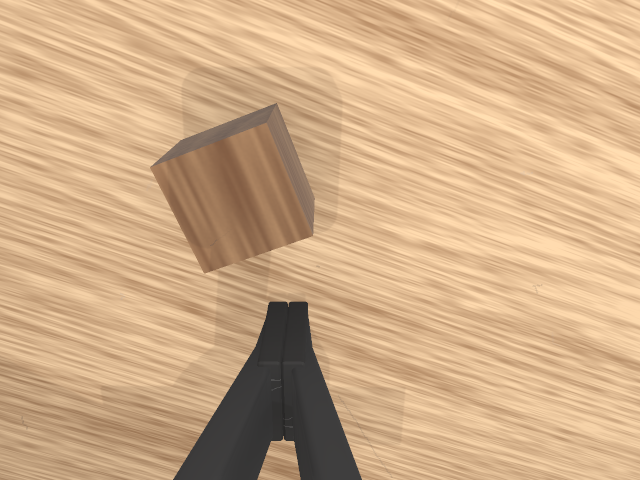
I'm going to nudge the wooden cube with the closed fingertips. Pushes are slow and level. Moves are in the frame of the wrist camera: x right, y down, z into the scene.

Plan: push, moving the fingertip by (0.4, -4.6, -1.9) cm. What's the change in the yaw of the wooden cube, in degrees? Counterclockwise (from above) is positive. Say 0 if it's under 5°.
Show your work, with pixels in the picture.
The push goes from (289, 336) to (301, 180).
In the picture, it goes mostly up.
The center of mass is at (242, 184). Projected to the push's height, it's at (244, 180).
The push's line passes right of the center of mass.
Pushing up, right of the center of mass, turns it counterclockwise.
Answer: 46
